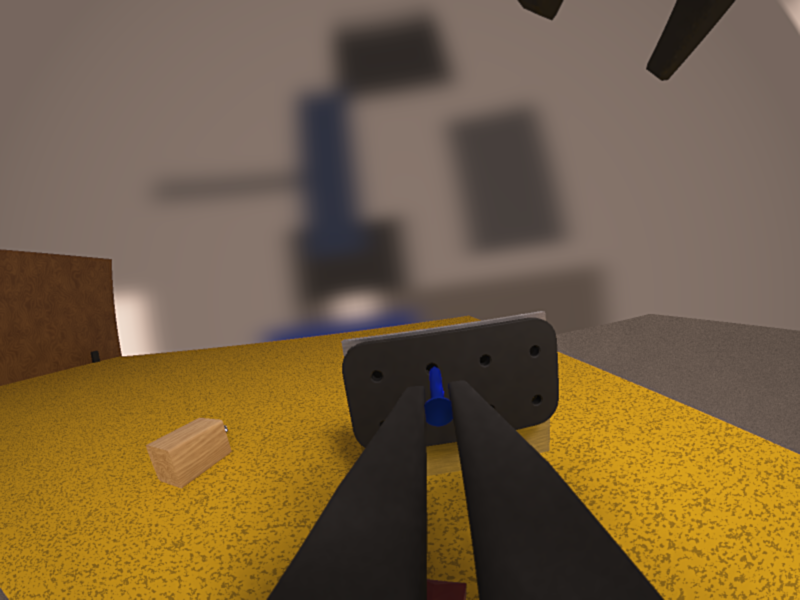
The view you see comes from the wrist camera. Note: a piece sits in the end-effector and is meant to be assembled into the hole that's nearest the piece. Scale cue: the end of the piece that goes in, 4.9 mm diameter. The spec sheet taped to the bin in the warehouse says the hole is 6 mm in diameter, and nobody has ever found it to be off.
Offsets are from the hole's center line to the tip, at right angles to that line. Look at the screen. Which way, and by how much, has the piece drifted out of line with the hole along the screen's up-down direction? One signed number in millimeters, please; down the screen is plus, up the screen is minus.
-6.6 mm
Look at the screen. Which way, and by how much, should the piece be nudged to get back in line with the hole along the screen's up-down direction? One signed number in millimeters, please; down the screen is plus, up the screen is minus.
+6.6 mm
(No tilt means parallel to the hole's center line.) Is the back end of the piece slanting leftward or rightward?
It slants leftward.
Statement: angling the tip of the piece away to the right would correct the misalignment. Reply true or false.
false
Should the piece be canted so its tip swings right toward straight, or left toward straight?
Left
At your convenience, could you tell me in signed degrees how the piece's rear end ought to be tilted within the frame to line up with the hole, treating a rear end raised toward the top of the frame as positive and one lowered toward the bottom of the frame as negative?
+6°
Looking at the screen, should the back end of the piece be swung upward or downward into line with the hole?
upward
